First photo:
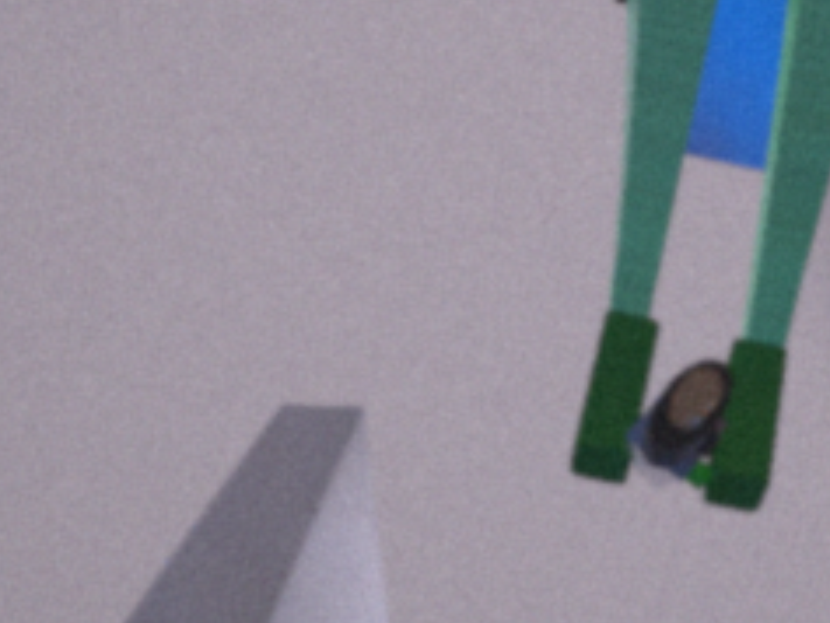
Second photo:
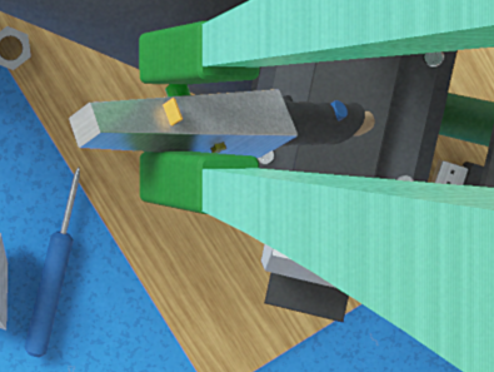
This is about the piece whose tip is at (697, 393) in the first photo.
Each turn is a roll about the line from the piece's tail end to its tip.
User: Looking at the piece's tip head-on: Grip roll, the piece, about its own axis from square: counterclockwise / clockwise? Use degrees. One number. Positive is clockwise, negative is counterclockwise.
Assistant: 27

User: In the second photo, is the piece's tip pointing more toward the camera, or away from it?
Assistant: Away

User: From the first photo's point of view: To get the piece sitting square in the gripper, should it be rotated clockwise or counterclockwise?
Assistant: Counterclockwise
